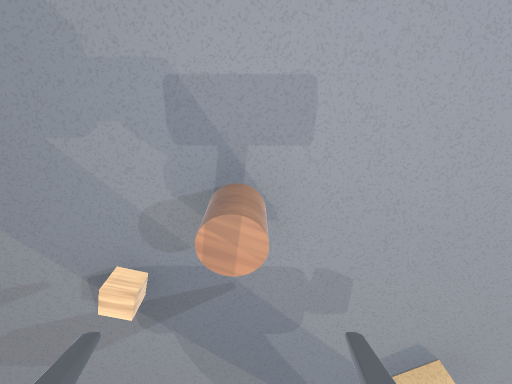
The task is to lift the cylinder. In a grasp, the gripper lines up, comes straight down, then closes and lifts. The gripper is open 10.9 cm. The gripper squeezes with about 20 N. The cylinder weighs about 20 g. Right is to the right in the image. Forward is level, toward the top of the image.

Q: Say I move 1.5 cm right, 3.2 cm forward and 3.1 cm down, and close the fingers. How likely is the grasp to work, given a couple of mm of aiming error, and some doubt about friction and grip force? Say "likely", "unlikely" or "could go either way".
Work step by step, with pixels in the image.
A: Open fingertips: (149, 234) and (361, 235)
Their height above the table: 2.3 cm
Way in: clear.
The fingers overlap it by 1.4 cm from their tips.
Width at the pads: 3.3 cm
Once gripped, the pads press on it head-on.
Weight: about 20 g
Center of mass: (235, 226), 0.3 cm horizontally from the middle of where it's gripped
The pads can hold that.
Answer: likely

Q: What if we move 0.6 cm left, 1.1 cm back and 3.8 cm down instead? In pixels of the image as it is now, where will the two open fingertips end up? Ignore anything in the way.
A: (131, 288) and (311, 289)

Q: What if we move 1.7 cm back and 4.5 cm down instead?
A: (147, 288) and (317, 289)
